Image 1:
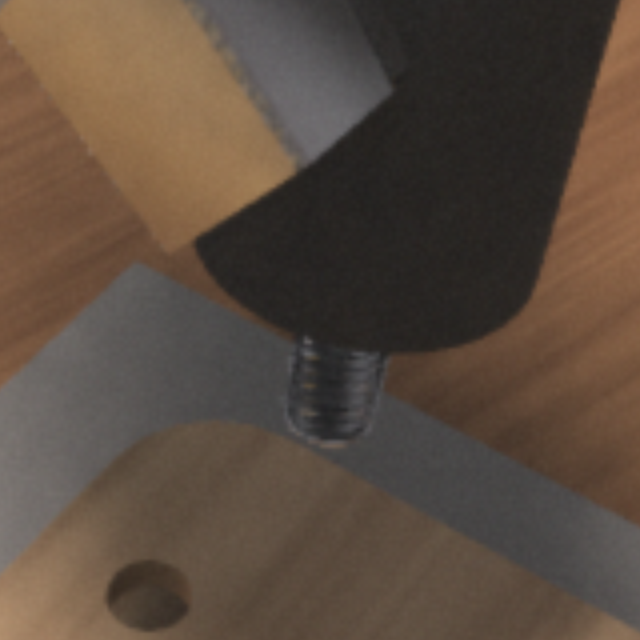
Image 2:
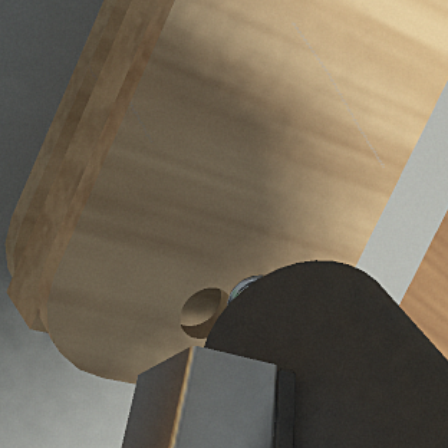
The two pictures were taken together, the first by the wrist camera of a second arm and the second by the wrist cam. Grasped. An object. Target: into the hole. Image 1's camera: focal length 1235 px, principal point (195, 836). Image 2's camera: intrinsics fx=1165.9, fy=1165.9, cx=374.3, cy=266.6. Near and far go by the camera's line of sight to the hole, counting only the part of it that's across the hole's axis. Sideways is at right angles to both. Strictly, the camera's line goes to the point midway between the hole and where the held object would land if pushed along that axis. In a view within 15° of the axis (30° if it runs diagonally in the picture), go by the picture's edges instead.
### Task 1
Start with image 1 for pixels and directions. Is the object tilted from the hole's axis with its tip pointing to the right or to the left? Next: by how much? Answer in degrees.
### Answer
3 degrees left
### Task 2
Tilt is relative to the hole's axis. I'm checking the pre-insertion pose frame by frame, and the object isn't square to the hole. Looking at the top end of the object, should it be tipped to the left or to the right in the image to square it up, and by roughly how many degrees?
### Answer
To the left, about 3°
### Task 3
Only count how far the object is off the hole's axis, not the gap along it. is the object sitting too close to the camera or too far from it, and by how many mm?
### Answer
too far from the camera, 2.2 mm
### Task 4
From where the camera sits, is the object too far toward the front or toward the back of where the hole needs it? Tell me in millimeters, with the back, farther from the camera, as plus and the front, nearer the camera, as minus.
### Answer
+2.2 mm
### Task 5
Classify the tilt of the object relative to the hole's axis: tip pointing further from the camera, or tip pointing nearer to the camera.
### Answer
nearer
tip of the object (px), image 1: (327, 416)
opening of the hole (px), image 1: (149, 595)
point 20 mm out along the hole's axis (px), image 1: (144, 457)
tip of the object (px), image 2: (254, 301)
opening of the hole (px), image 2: (206, 313)
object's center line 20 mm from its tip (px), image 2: (313, 373)
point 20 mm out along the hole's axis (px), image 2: (264, 377)
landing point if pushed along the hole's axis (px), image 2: (182, 228)
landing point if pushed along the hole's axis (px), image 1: (301, 586)
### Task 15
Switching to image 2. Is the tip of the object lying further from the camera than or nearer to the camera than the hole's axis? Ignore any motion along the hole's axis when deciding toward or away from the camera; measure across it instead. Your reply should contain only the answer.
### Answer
nearer
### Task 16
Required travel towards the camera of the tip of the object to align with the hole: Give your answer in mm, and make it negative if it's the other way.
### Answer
-14.4
